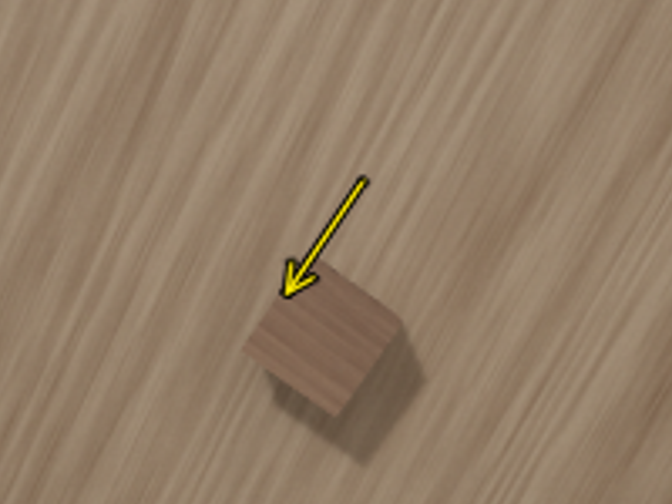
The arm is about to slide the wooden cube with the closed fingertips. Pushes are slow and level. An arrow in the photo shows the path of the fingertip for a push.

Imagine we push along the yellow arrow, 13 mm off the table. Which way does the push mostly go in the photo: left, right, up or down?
down

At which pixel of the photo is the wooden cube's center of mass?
[325, 333]

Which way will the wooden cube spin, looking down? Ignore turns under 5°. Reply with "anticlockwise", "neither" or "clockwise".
anticlockwise
